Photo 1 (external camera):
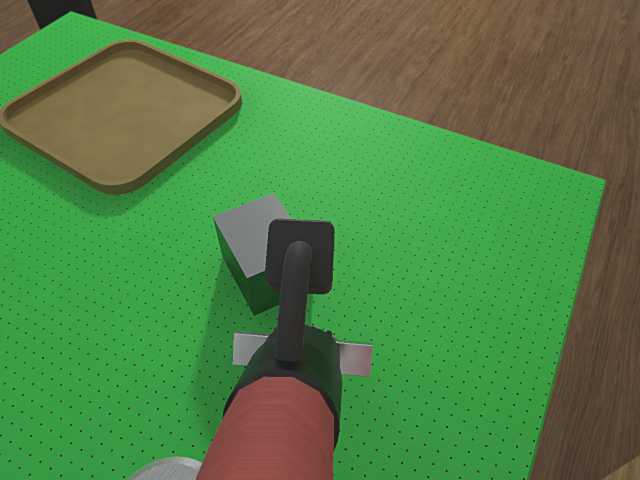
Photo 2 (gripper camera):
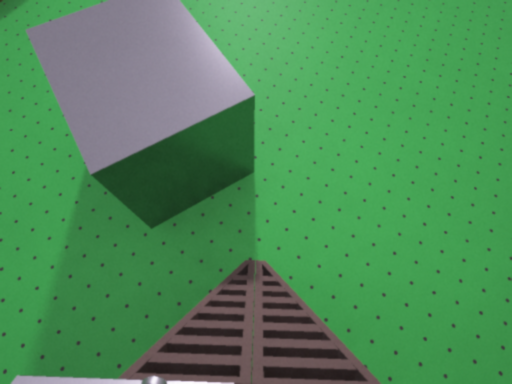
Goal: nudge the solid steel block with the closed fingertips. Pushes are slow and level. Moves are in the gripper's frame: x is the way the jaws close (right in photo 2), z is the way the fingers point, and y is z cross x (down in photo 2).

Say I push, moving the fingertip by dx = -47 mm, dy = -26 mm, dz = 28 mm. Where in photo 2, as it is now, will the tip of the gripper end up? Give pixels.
(147, 173)

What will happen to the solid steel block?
It slides, and turns clockwise by about 15° (seen from above).

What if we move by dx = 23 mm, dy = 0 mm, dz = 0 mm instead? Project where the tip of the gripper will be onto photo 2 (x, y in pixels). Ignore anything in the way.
(317, 270)

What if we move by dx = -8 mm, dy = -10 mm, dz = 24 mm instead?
(237, 212)

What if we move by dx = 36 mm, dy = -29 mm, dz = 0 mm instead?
(366, 199)

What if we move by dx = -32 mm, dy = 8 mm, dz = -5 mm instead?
(167, 292)

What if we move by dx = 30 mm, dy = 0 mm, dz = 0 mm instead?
(335, 271)

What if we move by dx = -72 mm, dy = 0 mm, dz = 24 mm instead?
(94, 229)

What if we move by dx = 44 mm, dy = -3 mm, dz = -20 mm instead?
(397, 308)

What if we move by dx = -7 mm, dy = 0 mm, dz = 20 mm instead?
(240, 238)
